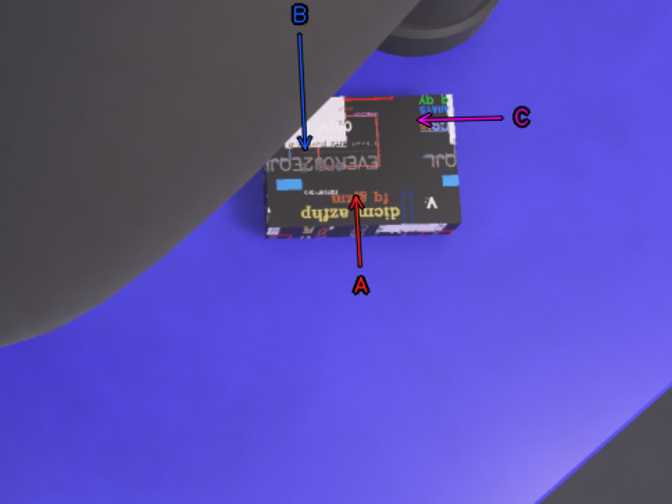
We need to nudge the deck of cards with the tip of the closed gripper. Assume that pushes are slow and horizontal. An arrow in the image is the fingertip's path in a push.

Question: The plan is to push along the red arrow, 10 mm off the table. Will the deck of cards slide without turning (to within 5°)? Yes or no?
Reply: Yes
